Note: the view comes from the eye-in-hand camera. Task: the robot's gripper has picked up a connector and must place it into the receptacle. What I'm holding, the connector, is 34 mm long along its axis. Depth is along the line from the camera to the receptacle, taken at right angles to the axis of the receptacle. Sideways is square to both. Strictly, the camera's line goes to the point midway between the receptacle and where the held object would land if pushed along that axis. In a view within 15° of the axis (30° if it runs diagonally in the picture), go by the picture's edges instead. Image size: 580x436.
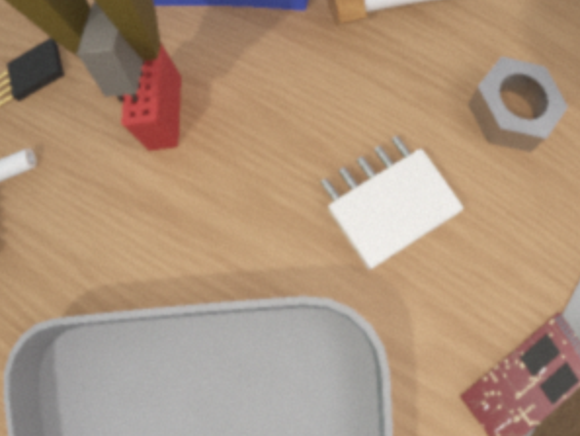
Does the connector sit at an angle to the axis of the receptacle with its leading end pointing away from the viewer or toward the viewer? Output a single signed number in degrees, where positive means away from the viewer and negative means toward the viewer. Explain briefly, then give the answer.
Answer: Leading end at [135, 70]
20 mm back along its center line: [118, 37]
If it were straight, that would be at [114, 42]
The difference has a component of 2.1 px away from the viewer
At about 2.22 px/mm, that's 2.1 / 2.22 = 0.9 mm
Its top leans asin(0.9 / 20) = 3° that way, so its leading end points toward the viewer
Answer: -3
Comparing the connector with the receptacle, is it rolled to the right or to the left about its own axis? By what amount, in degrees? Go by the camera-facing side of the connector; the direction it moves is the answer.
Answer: Left, 4 deg
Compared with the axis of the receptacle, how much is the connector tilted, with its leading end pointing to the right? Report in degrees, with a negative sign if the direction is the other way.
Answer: -6
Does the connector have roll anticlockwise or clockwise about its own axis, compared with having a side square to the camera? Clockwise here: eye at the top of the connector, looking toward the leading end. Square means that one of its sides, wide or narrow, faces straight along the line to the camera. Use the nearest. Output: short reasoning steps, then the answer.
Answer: Across its leading end, its midline runs from [126, 71] to [144, 69]
Square to the camera, that would run from [127, 74] to [144, 65]
So it's rolled about 30° clockwise
Answer: Clockwise
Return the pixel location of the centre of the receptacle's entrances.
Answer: [141, 81]
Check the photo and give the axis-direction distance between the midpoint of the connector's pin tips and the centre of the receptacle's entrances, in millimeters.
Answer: 6.4 mm
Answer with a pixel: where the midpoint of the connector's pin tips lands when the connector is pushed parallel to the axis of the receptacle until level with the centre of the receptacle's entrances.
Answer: [141, 78]
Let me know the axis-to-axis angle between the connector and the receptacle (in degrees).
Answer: 7 deg
